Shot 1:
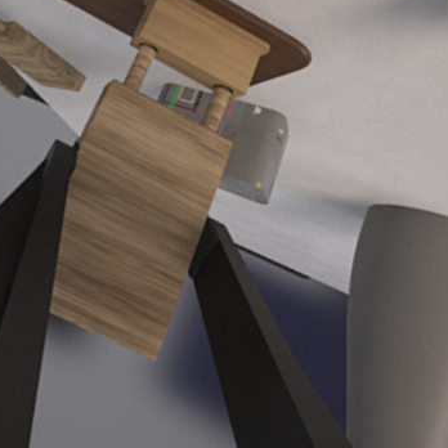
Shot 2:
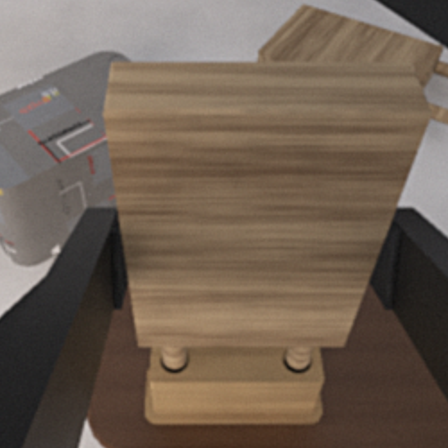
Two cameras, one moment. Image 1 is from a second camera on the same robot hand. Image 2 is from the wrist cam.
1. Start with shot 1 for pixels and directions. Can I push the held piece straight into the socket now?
Yes. It's lined up and straight, so guide it straight in.
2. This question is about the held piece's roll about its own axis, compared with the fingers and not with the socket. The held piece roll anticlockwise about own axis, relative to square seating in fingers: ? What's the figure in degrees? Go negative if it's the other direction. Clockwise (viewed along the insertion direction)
0
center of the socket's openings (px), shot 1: (186, 68)
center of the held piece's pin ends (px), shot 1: (186, 69)
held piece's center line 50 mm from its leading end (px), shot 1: (116, 234)
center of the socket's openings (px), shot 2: (236, 359)
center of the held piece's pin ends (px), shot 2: (236, 359)
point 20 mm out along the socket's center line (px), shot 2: (241, 309)
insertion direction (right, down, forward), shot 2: [0.00, 0.67, 0.74]
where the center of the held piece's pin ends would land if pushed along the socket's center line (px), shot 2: (236, 359)
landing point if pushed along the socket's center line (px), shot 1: (186, 68)
